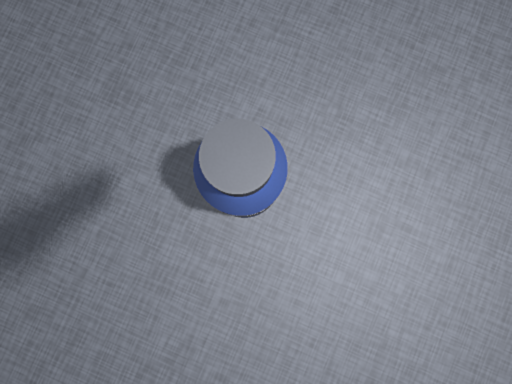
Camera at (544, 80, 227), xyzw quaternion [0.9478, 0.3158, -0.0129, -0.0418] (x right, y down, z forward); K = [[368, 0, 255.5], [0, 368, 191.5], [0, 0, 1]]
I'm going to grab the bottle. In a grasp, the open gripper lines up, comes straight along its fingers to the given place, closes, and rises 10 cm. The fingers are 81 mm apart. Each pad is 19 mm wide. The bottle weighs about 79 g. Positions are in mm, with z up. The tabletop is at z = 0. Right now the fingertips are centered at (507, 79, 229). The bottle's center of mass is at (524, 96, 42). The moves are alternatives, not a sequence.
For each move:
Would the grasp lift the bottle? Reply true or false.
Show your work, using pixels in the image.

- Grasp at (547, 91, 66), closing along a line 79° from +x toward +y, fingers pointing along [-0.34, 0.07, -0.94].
Open fingertips: (206, 271) and (343, 147)
Their height above the table: 66 mm
Way in: clear.
The fingers overlap it by 5 mm from their tips.
They meet a corner or a slope.
That's too steep for friction to hold.
Answer: false

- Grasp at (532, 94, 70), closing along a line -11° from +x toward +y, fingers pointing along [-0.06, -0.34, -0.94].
Open fingertips: (189, 114) and (316, 252)
Their height above the table: 70 mm
Way in: clear.
The fingers overlap it by 29 mm from their tips.
Width at the pads: 38 mm
Once gripped, the pads press on it about 30° from head-on.
Weight: about 79 g
Center of mass: (242, 175)
The pads can hold that.
Answer: true

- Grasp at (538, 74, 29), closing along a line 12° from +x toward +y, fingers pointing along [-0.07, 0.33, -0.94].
Open fingertips: (172, 195) and (309, 258)
Their height above the table: 29 mm
Way in: clear.
The fingers overlap it by 15 mm from their tips.
They only catch its edge, so the first finger pushes it aside.
Answer: false

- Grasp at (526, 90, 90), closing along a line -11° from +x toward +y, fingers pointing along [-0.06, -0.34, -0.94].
Open fingertips: (161, 98) and (305, 255)
Their height above the table: 90 mm
Way in: clear.
The fingers overlap it by 9 mm from their tips.
Width at the pads: 27 mm
Once gripped, the pads press on it head-on.
Weight: about 79 g
Center of mass: (242, 175)
The pads can hold that.
Answer: true

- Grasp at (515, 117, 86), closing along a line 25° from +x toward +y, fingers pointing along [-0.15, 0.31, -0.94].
Open fingertips: (152, 85) and (354, 125)
Their height above the table: 86 mm
Way in: clear.
The fingers overlap it by 13 mm from their tips.
They meet a corner or a slope.
That's too steep for friction to hold.
Answer: false

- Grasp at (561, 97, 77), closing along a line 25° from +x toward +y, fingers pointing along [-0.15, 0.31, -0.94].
Open fingertips: (215, 195) and (411, 235)
Their height above the table: 77 mm
Way in: a finger hits the bottle at (212, 184).
Answer: false
